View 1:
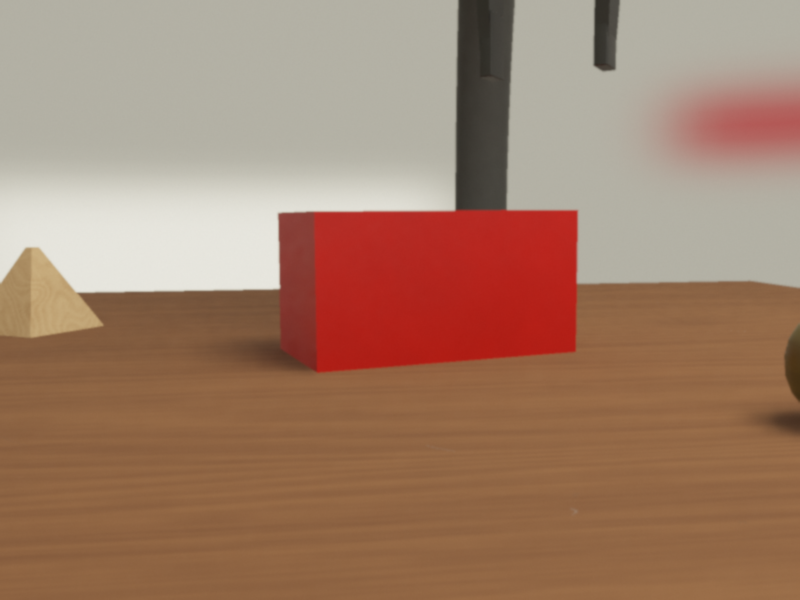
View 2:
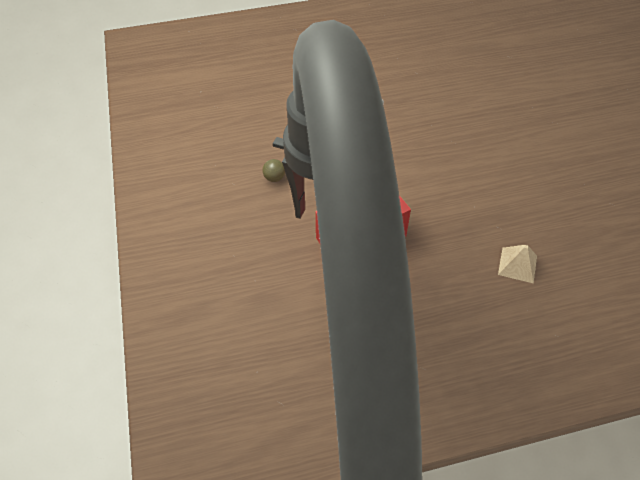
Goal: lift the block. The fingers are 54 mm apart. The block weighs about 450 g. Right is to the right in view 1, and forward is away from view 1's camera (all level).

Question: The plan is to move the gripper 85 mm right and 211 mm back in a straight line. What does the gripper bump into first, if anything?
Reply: Nothing
